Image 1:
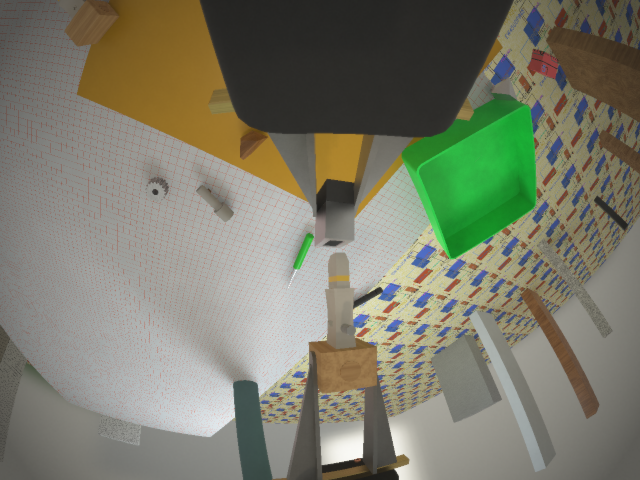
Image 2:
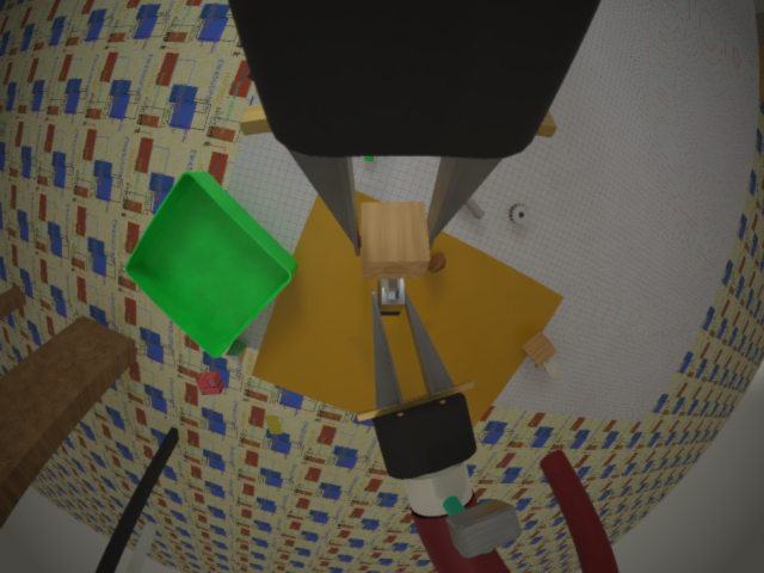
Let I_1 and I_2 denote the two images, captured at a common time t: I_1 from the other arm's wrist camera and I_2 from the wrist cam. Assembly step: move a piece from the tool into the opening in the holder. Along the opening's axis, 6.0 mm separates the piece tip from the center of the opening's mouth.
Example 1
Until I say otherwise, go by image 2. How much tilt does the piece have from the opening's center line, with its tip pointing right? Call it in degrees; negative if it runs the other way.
4
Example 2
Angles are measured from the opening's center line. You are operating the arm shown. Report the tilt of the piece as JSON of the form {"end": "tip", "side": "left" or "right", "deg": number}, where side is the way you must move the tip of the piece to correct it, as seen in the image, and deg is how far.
{"end": "tip", "side": "left", "deg": 4}
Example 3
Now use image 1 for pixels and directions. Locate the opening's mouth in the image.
(333,243)
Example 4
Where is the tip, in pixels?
(337,253)
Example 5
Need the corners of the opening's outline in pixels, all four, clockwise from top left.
(322,245), (330,240), (344,241), (335,246)
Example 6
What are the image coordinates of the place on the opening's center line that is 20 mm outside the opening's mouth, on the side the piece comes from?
(332,276)
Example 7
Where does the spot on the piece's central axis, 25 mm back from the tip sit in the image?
(339,294)
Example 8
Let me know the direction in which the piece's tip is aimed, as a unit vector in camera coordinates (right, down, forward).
[-0.03, -0.98, 0.18]
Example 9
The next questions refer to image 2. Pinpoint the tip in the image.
(389,283)
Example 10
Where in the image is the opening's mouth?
(392,286)
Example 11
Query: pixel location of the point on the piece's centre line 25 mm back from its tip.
(390,270)
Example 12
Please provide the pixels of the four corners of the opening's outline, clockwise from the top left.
(386,274), (398,274), (399,298), (387,298)
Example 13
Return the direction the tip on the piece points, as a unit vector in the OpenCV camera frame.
[-0.01, 0.32, 0.95]
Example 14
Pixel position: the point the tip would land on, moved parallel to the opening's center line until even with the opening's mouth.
(388,286)
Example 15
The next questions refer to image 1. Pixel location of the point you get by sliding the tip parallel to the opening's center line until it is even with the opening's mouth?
(337,244)
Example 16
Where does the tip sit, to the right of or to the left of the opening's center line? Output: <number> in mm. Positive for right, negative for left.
2.9
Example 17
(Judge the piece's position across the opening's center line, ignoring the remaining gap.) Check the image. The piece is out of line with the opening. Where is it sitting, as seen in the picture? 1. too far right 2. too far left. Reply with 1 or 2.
1
